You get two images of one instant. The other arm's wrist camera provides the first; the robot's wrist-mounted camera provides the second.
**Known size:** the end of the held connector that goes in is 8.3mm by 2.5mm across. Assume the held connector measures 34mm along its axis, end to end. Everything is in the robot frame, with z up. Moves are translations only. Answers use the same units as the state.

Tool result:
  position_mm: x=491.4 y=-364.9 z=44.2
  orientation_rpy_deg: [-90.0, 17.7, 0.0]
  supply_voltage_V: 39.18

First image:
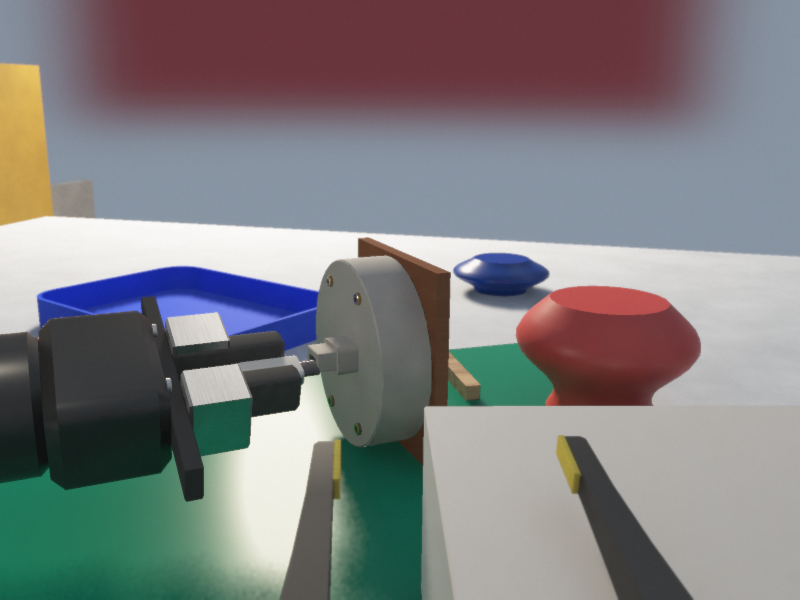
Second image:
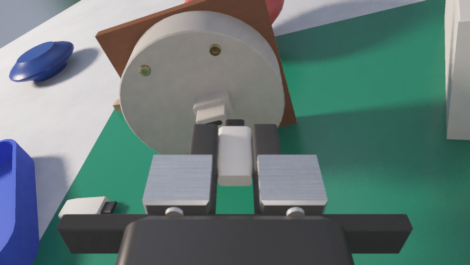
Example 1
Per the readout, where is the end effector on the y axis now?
-364.9 mm
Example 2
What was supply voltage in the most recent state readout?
39.18 V
